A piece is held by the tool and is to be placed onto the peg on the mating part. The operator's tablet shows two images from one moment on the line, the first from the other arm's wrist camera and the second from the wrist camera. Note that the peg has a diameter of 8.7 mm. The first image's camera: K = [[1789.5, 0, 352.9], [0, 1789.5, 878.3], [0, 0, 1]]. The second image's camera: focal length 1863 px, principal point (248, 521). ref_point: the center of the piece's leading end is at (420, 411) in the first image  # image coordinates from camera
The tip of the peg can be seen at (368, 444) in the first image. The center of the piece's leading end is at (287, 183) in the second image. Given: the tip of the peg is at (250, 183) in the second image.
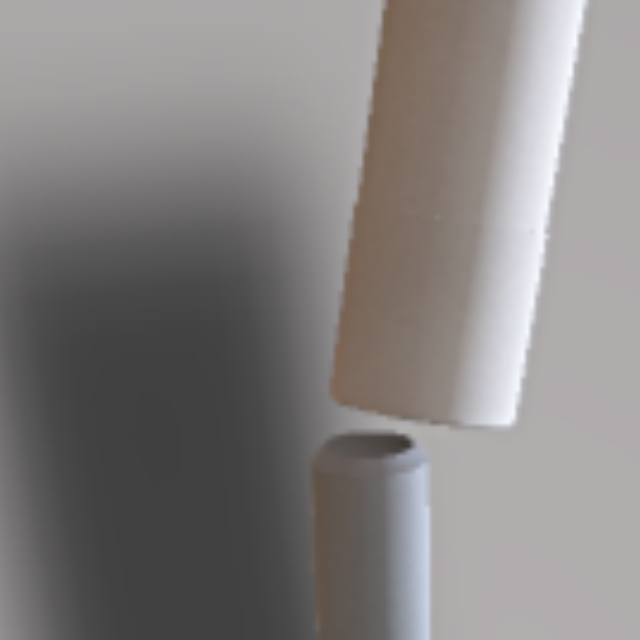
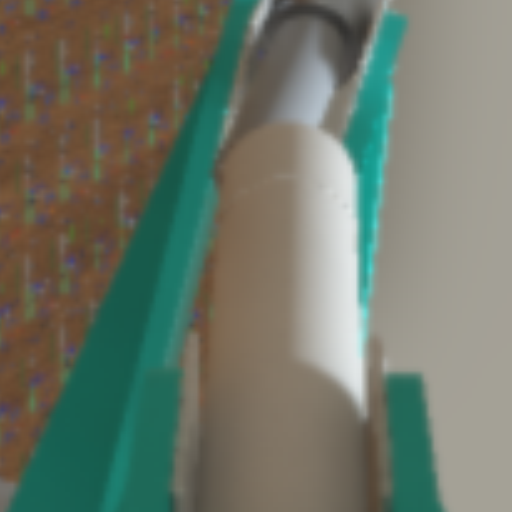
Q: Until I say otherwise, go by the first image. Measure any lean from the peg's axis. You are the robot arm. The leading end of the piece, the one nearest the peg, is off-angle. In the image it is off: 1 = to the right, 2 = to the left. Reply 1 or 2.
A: 2

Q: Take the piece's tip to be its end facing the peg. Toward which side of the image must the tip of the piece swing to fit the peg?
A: Right

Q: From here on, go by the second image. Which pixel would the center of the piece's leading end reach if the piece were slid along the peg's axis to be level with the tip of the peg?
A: (291, 175)

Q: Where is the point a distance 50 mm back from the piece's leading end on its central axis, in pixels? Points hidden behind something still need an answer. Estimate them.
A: (282, 446)

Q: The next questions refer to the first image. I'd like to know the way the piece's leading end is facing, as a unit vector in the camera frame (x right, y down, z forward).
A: [-0.14, 0.92, 0.37]

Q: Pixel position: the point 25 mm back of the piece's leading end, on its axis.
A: (478, 40)

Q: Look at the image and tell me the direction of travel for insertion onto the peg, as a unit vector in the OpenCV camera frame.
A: [0.03, 0.86, 0.51]

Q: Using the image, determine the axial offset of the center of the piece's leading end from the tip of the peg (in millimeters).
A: 2 mm

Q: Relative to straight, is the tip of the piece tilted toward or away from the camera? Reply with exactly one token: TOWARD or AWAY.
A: TOWARD

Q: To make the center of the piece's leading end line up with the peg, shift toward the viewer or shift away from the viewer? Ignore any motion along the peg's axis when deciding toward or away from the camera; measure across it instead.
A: Toward

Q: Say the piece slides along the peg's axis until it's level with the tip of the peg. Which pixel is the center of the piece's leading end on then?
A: (420, 433)

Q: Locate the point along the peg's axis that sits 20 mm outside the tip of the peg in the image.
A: (361, 152)
